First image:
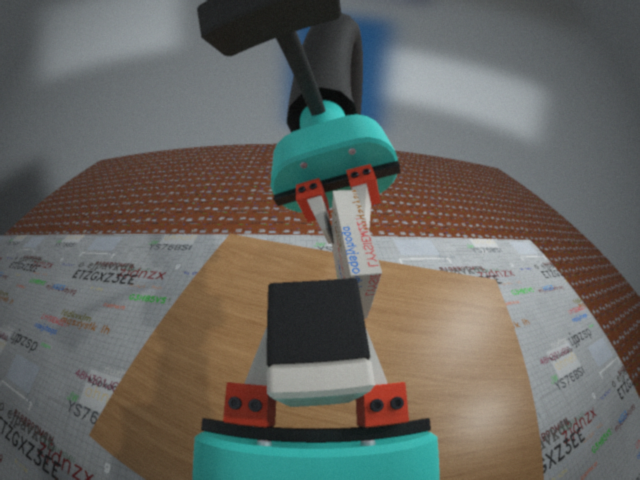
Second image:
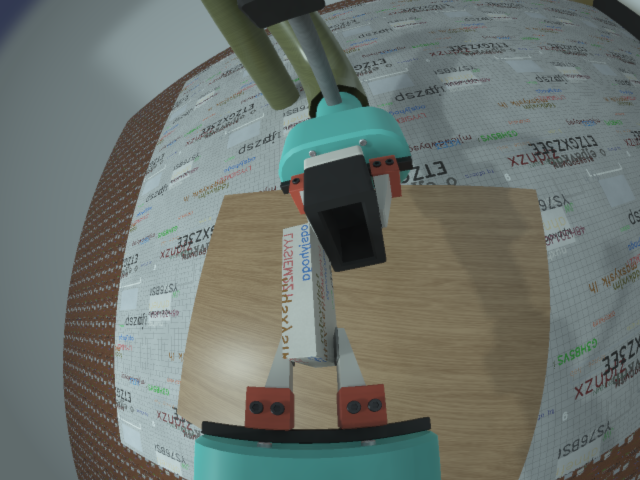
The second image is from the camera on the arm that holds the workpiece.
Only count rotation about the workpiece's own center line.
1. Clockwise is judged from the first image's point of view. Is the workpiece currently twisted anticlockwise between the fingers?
no
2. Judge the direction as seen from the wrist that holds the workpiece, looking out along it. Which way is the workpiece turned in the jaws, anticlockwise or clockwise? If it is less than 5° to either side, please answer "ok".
anticlockwise
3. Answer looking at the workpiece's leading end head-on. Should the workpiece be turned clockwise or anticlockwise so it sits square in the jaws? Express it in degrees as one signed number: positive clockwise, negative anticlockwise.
-17
